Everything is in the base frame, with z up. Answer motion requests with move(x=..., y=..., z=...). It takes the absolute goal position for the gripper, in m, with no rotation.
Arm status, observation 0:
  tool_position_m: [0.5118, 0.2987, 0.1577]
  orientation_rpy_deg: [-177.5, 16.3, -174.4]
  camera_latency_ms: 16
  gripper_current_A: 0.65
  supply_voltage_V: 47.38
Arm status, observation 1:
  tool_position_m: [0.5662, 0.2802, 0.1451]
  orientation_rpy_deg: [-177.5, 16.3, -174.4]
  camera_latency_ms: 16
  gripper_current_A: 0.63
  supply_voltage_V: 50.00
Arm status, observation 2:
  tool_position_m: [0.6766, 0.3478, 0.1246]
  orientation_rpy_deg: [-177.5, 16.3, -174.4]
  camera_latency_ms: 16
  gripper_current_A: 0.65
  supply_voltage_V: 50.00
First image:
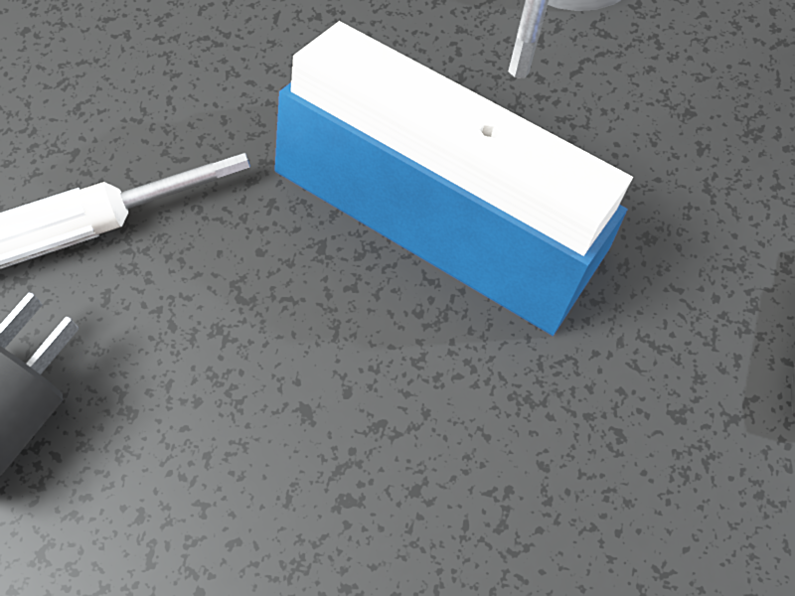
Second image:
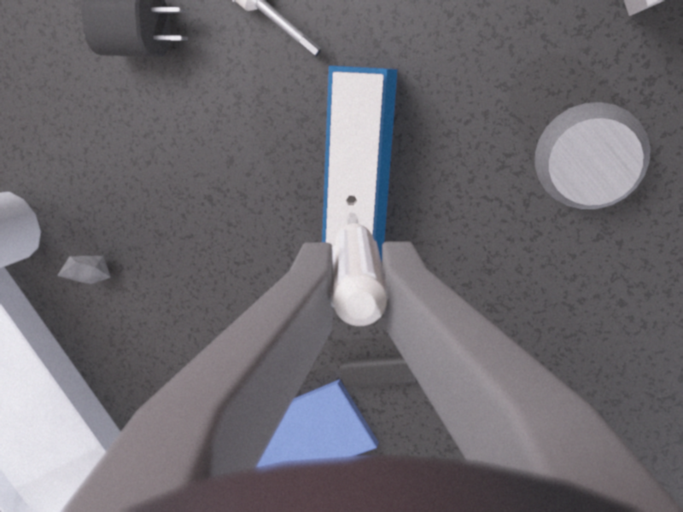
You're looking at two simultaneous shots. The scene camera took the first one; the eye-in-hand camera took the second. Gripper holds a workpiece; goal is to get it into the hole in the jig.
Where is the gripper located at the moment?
[0.6766, 0.3478, 0.1246]

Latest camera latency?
16 ms

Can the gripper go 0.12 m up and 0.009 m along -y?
move(x=0.6766, y=0.3388, z=0.2446)
